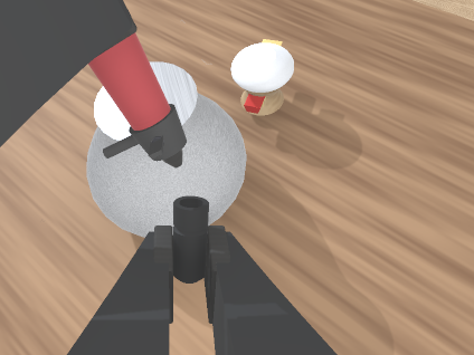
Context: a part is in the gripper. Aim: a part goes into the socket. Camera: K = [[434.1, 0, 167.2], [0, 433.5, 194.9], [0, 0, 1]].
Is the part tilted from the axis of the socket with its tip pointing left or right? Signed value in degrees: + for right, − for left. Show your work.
Tip at x=178, y=165
30 mm back along its center line: x=120, y=63
If it were straight, that would be at x=180, y=45
The difference has a component of 59.2 px left
At about 4.23 px/mm, that's 59.2 / 4.23 = 14.0 mm
Its tail end leans asin(14.0 / 30) = 28° that way, so its tip points right
=> 28

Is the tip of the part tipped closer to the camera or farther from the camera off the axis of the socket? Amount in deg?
9° farther

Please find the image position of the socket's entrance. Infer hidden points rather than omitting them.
x=191, y=202

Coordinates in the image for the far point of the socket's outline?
x=191, y=198

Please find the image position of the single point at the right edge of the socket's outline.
x=203, y=203

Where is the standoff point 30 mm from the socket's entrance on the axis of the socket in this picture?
x=195, y=91

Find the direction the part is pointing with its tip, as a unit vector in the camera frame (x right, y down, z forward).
[0.46, 0.76, 0.45]

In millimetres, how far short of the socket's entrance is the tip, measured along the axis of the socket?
10.6 mm

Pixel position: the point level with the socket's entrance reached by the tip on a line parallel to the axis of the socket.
x=177, y=201
